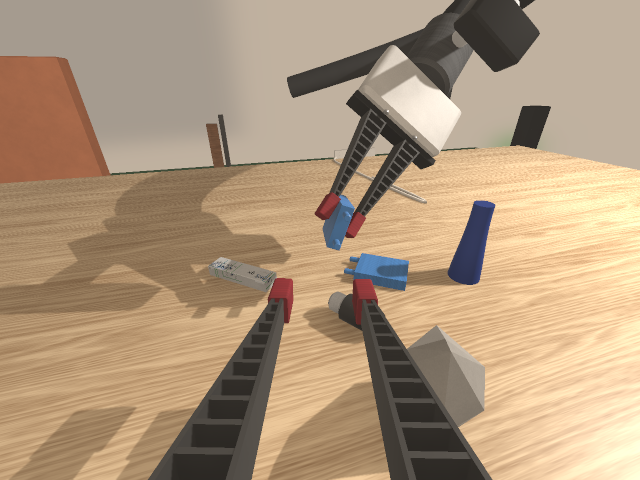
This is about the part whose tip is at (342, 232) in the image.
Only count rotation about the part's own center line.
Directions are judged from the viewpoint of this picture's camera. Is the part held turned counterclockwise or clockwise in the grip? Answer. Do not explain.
counterclockwise

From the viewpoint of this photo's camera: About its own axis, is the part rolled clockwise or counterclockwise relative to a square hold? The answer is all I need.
counterclockwise

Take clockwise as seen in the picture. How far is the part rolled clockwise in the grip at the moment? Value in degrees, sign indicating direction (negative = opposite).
-19

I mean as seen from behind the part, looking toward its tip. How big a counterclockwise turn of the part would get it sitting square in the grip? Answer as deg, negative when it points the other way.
19
